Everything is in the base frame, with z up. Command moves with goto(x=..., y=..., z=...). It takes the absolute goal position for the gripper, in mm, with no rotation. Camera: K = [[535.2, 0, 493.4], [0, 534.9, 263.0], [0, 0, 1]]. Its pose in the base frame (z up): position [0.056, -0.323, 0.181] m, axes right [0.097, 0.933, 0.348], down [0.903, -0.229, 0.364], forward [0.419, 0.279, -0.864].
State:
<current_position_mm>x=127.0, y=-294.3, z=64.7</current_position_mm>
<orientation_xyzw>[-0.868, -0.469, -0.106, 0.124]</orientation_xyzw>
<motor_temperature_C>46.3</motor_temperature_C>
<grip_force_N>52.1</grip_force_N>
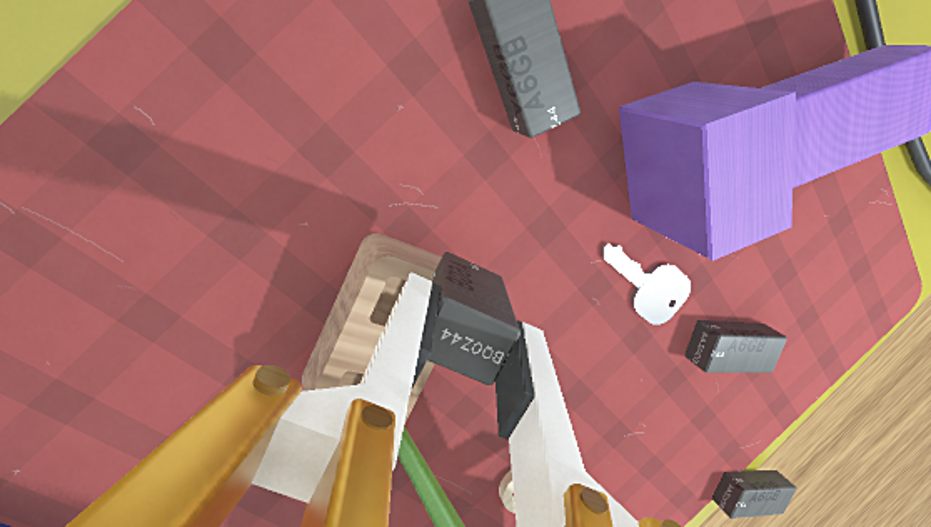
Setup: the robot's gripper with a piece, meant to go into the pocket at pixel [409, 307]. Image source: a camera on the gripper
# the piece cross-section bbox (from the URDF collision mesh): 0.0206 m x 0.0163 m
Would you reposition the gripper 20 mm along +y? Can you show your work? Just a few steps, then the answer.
Now at x=127.0, y=-294.3, z=64.7
Move by x=0.0, y=20.0, z=0.0
x: 127.0 + 0.0 = 127.0
y: -294.3 + 20.0 = -274.3
z: 64.7 + 0.0 = 64.7
=> goto(x=127.0, y=-274.3, z=64.7)
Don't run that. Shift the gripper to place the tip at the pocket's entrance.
goto(x=135.4, y=-311.2, z=54.3)
